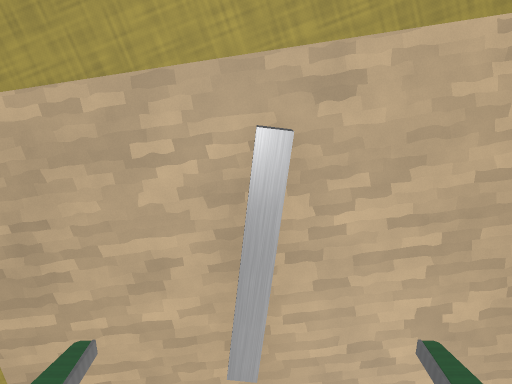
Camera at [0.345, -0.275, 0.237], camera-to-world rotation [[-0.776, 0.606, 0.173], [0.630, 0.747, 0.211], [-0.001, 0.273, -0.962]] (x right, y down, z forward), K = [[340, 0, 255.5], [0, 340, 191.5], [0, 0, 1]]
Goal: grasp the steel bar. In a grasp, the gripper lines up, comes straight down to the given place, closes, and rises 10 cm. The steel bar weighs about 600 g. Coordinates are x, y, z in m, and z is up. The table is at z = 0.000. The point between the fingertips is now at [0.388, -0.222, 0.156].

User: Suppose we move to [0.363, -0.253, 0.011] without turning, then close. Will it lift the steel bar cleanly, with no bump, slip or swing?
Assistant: No

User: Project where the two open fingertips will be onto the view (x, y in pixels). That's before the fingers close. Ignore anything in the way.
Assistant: [189, 140] and [325, 140]

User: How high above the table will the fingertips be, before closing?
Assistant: 0.011 m
